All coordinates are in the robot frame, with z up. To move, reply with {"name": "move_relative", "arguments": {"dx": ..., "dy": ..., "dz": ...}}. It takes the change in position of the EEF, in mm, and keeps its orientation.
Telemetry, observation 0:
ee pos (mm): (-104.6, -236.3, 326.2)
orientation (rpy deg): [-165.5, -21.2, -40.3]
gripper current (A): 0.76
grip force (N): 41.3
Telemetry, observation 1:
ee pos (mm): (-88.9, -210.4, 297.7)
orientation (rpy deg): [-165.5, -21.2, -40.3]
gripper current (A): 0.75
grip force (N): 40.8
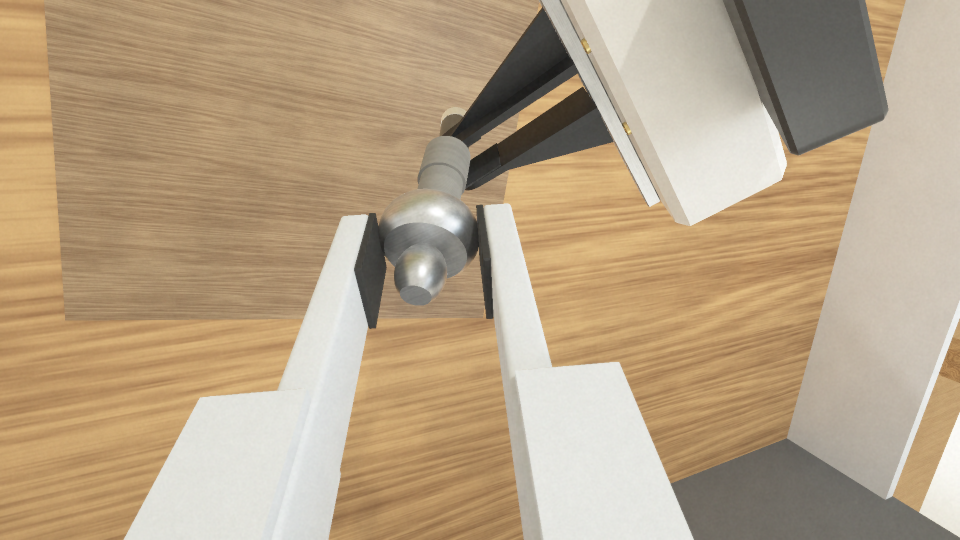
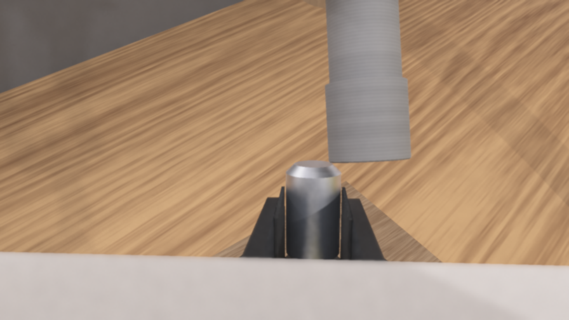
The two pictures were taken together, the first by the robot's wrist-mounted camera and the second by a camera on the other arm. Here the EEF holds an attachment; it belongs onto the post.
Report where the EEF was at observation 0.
(-104.6, -236.3, 326.2)
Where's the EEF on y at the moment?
-210.4 mm
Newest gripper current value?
0.75 A
